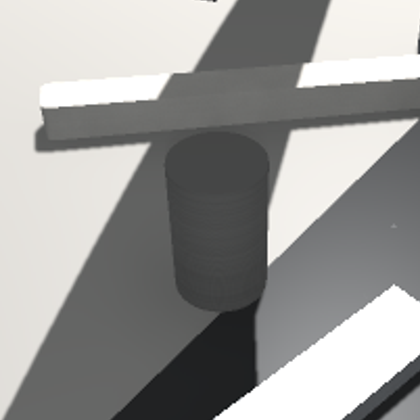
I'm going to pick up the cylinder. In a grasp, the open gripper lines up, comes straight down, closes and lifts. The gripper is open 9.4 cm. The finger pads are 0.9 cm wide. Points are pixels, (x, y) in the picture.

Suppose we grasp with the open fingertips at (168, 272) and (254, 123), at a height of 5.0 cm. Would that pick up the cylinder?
Yes
